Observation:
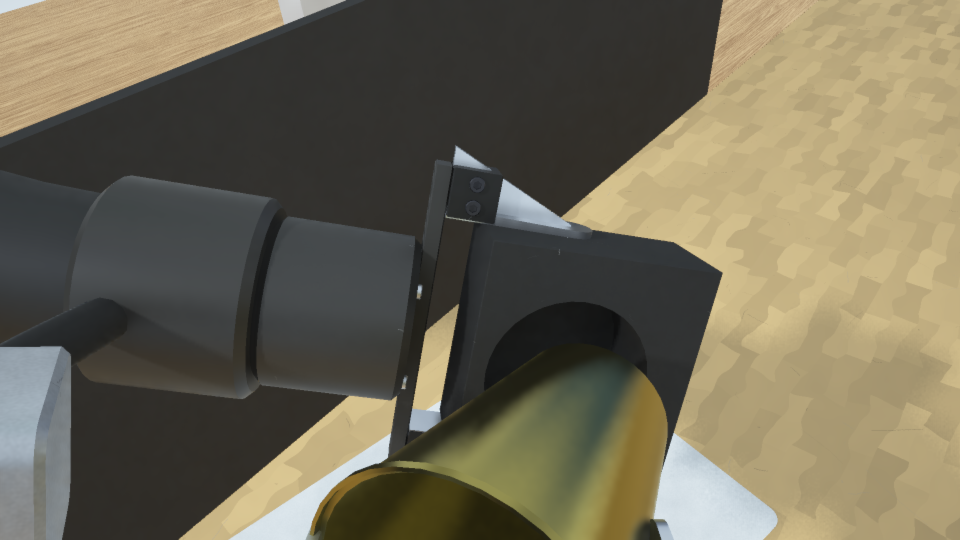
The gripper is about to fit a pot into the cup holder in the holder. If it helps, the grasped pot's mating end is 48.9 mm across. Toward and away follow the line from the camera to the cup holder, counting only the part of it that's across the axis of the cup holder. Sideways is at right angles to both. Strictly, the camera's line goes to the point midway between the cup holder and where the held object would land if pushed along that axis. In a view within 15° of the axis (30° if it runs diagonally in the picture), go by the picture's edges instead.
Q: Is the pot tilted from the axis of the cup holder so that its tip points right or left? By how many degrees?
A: Right, 30.9 degrees

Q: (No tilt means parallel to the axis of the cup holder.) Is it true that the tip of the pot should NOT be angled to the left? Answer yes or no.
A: no
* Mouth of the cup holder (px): (566, 380)
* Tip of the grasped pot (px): (587, 416)
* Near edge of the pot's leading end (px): (559, 345)
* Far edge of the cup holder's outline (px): (601, 440)
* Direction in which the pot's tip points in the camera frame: [0.45, -0.31, 0.84]
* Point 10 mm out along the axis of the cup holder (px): (575, 394)
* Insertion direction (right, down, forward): [-0.15, -0.32, 0.94]
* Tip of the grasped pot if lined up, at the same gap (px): (587, 416)
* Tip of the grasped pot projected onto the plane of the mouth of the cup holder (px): (566, 380)
